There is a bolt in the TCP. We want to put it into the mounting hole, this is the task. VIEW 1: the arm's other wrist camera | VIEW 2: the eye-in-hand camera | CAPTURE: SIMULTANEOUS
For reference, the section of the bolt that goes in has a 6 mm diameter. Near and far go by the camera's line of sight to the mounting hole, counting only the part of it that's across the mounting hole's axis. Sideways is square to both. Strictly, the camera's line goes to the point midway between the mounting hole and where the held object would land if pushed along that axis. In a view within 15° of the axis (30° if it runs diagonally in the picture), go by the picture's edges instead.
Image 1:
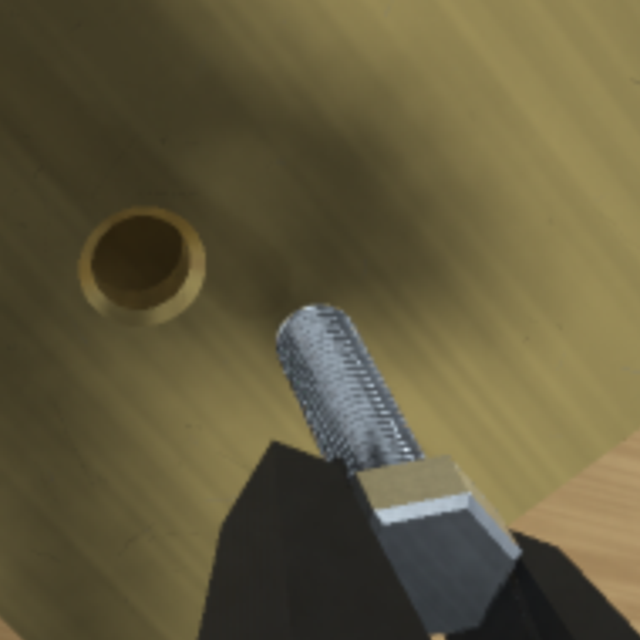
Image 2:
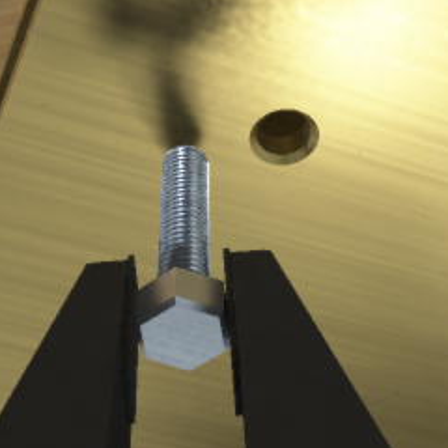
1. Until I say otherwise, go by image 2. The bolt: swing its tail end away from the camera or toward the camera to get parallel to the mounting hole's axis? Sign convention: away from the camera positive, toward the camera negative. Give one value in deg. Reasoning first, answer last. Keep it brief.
If it were straight, the bolt would be seen about 38° from end-on
It's seen about 35° from end-on
Its tail end leans 38 - 35 = 3° toward the camera, so its tip points away from the camera
=> 3

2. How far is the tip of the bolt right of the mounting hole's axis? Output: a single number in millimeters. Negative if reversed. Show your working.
Tip at (185, 163), mounting hole at (284, 137)
Gap along the axis ≈ 3.0 mm
Pushed straight in, it lands at (184, 148)
Its miss has a component of 100.4 px left
Scale that way ≈ 7.69 px/mm
Offset = 100.4 / 7.69 = 13.1 mm
=> -13.1

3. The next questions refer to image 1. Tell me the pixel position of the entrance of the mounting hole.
(142, 267)

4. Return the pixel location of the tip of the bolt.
(314, 340)

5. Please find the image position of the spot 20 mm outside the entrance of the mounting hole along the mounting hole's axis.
(181, 373)

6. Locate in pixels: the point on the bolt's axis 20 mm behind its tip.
(382, 476)

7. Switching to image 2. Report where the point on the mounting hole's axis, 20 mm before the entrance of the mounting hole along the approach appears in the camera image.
(303, 241)

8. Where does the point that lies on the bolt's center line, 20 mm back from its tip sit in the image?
(183, 265)

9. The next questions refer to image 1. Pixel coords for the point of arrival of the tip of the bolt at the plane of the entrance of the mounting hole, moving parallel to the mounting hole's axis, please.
(306, 325)
